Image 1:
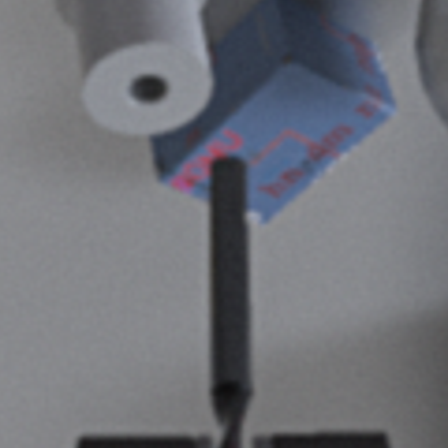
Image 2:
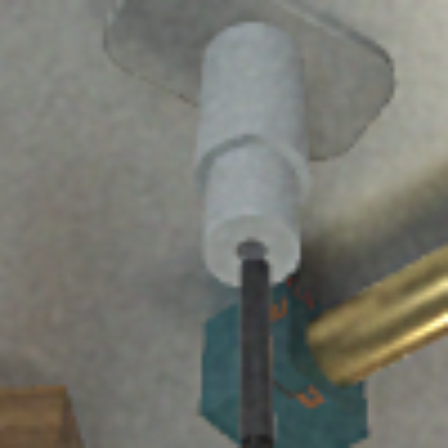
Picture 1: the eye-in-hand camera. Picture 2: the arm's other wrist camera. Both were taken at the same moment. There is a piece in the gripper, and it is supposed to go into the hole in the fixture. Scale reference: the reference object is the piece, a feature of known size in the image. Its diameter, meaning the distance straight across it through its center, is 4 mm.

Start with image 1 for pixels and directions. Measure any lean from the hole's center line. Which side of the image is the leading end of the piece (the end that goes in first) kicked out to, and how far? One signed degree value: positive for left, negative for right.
-8°

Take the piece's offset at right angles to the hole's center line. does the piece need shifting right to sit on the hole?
no

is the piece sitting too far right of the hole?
yes

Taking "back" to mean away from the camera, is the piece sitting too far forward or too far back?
too far back
